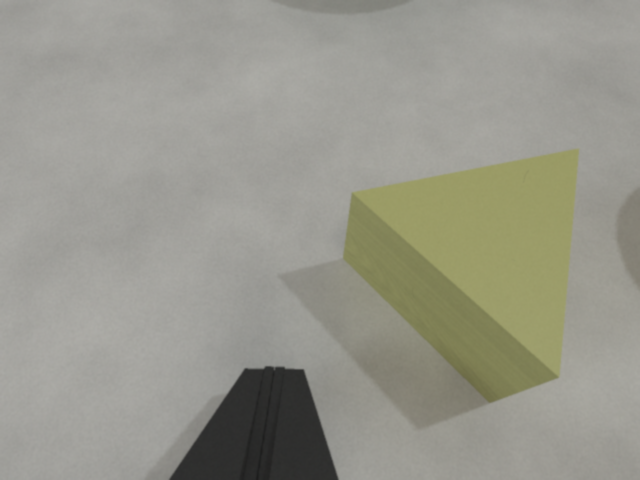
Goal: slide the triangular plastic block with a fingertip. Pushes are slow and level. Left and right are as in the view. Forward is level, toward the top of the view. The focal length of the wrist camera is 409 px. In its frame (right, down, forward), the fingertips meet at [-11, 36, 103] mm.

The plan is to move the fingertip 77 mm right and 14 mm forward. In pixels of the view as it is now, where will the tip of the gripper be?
[564, 330]

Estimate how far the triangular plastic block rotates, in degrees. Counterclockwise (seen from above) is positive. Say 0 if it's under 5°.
42

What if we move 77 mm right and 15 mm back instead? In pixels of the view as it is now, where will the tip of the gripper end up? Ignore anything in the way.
[599, 450]

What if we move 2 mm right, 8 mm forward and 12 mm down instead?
[286, 362]
